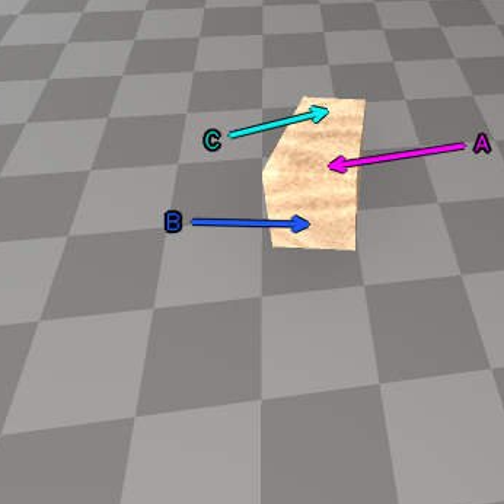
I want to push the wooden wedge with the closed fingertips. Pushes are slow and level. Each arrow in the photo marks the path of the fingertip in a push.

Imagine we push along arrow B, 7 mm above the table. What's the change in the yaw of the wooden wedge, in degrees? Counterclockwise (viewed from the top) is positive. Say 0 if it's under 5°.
28
